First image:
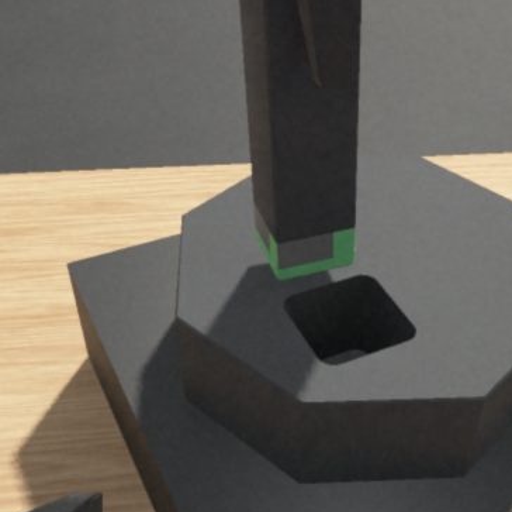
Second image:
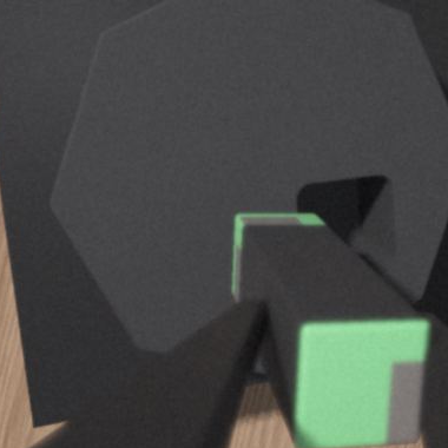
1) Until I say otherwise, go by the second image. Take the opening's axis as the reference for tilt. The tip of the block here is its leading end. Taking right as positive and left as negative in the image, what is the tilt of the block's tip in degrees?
3.2°
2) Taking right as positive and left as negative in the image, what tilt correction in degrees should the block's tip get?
-3.2°
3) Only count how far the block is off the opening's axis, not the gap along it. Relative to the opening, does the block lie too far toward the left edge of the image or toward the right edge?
It lies too far toward the left edge.
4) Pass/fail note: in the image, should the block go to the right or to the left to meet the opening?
To the right
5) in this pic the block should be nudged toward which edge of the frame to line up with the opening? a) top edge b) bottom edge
a
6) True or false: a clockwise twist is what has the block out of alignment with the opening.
True
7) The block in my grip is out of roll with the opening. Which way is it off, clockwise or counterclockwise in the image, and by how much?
Clockwise, by 7.2°.
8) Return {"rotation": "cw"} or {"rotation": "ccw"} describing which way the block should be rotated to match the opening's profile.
{"rotation": "ccw"}
